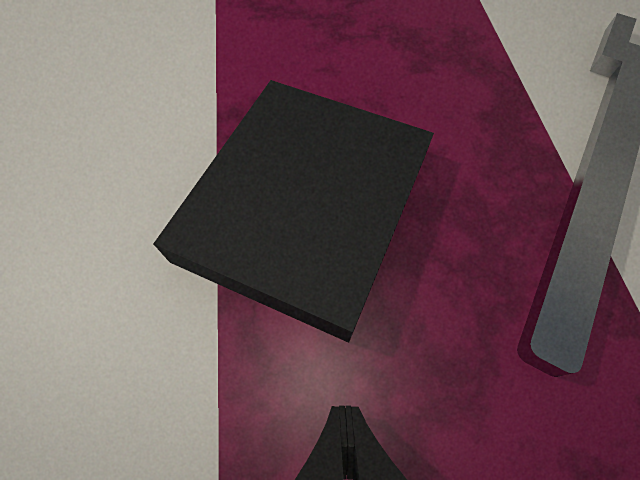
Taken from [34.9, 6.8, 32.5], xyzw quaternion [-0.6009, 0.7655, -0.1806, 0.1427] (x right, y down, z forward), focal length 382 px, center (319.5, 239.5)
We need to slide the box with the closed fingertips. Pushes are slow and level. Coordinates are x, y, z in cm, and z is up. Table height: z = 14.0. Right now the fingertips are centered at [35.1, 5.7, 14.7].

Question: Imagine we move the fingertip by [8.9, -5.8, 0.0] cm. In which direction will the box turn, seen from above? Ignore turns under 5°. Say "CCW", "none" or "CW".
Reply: none
